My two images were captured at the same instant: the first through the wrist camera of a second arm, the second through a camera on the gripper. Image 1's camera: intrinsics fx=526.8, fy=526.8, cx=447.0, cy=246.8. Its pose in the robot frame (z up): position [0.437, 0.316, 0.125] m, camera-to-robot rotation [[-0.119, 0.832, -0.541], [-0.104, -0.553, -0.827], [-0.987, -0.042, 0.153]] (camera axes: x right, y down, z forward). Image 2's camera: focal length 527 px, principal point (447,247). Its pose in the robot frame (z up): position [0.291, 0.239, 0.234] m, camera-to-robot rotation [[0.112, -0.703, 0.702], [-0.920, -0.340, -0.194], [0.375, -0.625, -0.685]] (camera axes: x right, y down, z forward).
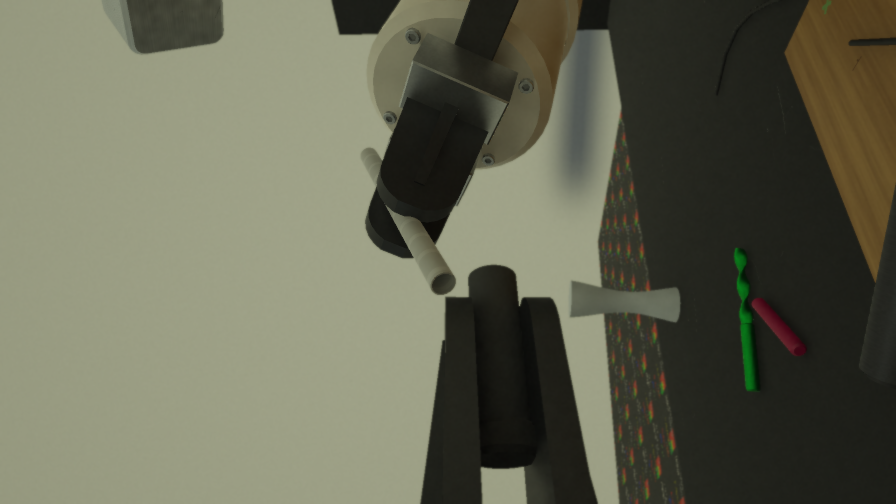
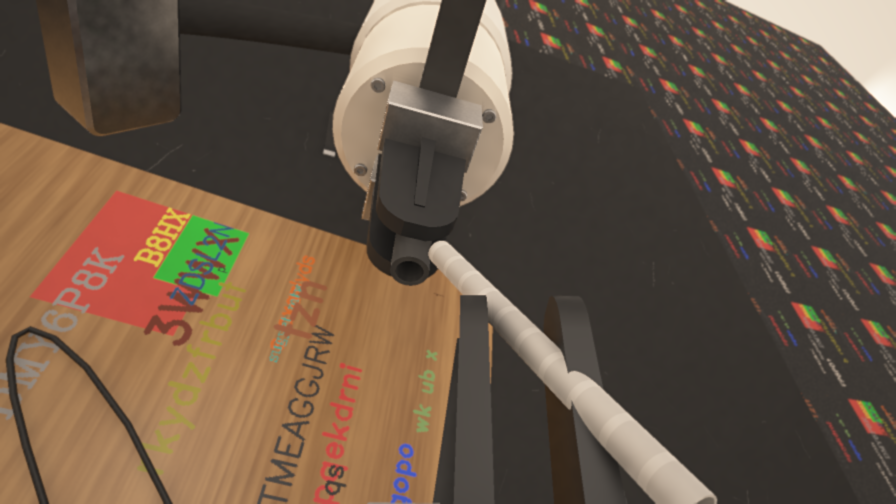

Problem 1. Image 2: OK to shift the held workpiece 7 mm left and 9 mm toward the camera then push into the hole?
No. That move goes the wrong way. Tilt the held workpiece's tail end 24.4° left and 15.7° away from the camera, pivoting on its tip. Move the held workpiece 7 mm left and 9 mm away from the camera. Then push it straight in.
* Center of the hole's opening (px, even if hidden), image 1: (492,278)
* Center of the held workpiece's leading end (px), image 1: (443,283)
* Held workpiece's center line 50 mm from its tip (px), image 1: (389,190)
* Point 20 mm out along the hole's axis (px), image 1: (487,205)
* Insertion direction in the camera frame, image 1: [0.01, 0.81, -0.59]
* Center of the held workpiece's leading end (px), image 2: (439,252)
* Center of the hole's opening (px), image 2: (409,271)
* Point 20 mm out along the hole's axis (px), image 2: (402,329)
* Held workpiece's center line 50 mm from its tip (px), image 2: (559,372)
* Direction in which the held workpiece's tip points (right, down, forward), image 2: [-0.41, -0.40, 0.82]
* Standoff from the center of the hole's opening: 2 mm
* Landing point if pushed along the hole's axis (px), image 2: (440,247)
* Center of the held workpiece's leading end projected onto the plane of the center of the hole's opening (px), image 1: (443,291)
